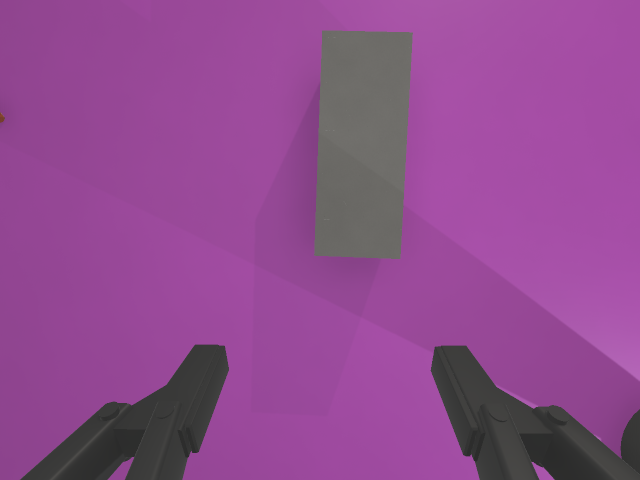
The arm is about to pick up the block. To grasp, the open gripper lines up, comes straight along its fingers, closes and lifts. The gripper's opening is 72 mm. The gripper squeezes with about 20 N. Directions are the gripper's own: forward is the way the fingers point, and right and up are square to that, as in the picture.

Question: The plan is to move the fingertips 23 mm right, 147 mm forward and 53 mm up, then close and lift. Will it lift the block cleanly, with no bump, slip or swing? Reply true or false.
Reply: true

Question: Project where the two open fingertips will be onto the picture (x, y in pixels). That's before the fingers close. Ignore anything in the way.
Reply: (309, 147) and (410, 146)
